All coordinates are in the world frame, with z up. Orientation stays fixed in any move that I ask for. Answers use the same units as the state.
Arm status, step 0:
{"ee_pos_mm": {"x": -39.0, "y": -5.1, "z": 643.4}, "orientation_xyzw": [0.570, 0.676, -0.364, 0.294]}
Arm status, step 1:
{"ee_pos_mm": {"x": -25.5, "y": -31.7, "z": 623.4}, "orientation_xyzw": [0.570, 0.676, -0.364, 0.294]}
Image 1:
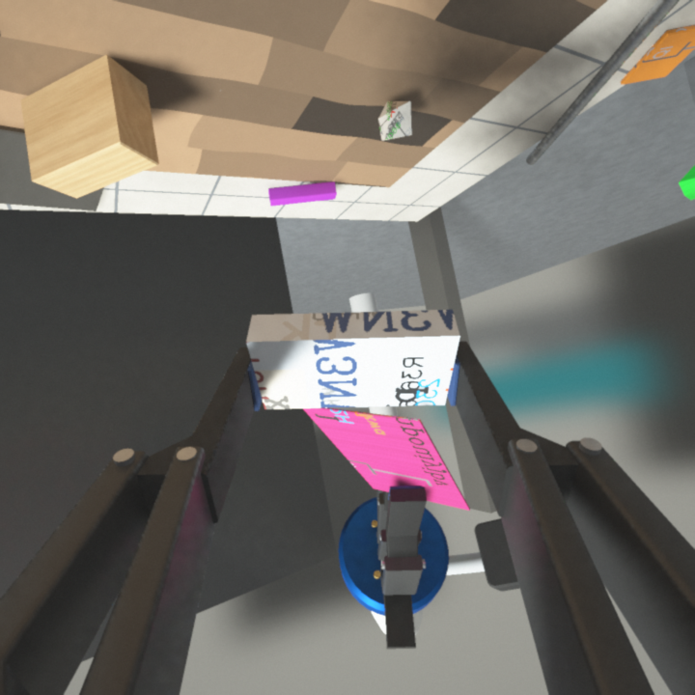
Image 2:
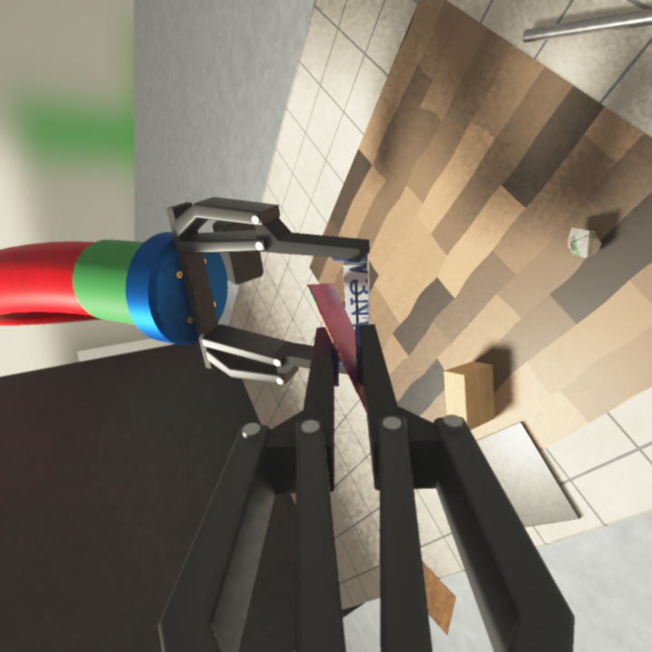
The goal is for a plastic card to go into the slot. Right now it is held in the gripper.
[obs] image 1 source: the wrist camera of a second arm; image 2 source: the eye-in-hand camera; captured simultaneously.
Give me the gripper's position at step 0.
{"x": -39.0, "y": -5.1, "z": 643.4}
